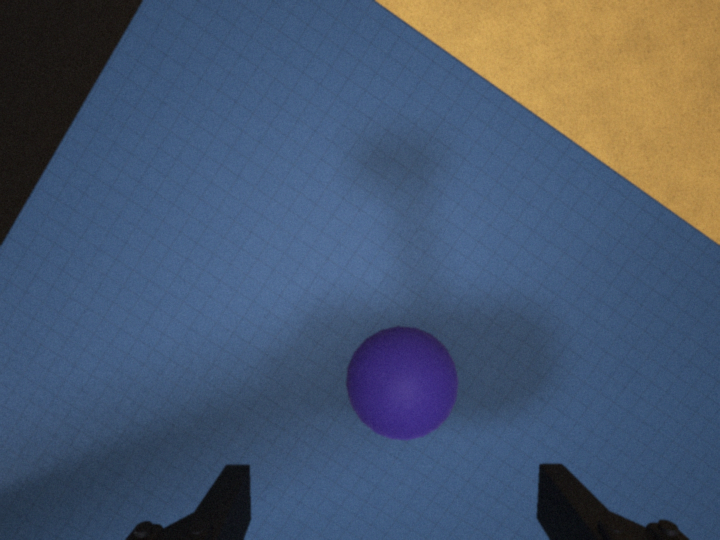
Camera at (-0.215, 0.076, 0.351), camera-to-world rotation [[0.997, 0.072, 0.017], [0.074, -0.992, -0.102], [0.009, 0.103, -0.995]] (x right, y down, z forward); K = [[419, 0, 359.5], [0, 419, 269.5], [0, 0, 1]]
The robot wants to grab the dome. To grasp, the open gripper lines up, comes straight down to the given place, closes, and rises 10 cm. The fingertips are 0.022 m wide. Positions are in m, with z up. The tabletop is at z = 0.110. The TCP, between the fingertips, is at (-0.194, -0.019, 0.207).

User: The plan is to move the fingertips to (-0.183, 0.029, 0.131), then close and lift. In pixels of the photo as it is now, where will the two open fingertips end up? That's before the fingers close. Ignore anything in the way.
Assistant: (311, 321) and (507, 321)

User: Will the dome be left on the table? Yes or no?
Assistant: Yes
